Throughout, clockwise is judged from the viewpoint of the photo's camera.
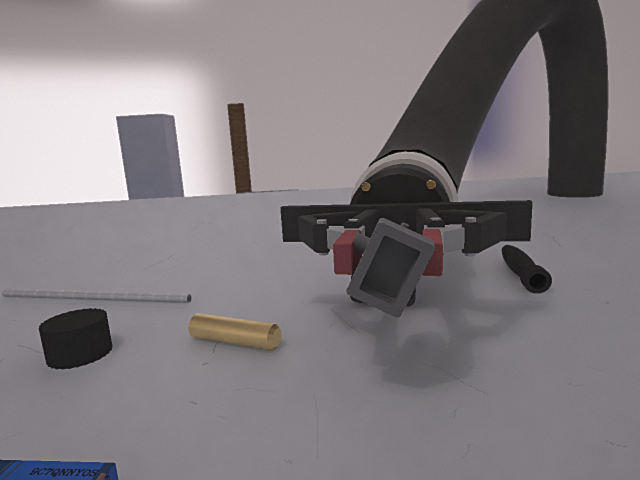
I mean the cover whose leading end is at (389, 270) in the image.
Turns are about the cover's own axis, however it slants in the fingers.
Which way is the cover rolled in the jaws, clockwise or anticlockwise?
Clockwise
